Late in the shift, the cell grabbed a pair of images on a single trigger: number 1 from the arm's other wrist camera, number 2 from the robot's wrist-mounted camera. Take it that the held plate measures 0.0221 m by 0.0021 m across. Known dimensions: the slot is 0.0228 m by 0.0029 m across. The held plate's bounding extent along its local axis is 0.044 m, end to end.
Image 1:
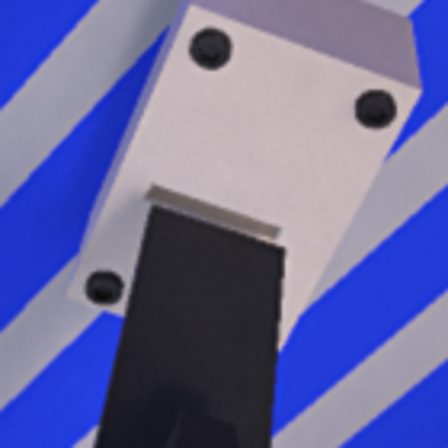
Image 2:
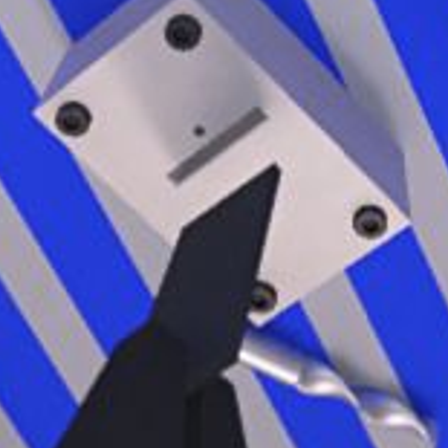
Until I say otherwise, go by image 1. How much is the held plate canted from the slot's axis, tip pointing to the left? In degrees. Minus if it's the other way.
0

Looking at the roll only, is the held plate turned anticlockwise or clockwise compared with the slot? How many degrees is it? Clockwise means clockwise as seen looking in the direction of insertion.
0 deg

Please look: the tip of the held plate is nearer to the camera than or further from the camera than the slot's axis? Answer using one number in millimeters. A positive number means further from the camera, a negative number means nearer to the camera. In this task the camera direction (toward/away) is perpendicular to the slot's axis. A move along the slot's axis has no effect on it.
-5.1

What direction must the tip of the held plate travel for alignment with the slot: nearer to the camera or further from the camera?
Further

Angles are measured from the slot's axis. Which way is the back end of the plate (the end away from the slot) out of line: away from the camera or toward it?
Away from the camera

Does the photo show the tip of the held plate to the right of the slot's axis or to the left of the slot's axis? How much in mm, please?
Right, 0.9 mm

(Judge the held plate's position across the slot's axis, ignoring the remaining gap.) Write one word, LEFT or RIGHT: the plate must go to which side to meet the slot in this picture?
LEFT
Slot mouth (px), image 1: [214, 214]
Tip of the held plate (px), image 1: [217, 229]
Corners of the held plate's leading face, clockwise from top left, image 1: [152, 202], [286, 246], [281, 255], [148, 212]
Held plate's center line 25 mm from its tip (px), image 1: [196, 370]
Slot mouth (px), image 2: [216, 147]
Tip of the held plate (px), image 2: [231, 198]
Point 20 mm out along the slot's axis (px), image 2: [201, 221]
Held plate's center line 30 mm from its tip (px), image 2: [193, 322]
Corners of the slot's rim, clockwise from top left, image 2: [166, 176], [257, 108], [268, 118], [176, 186]
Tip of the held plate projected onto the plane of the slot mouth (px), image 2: [236, 165]
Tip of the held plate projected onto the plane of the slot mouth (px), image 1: [223, 190]
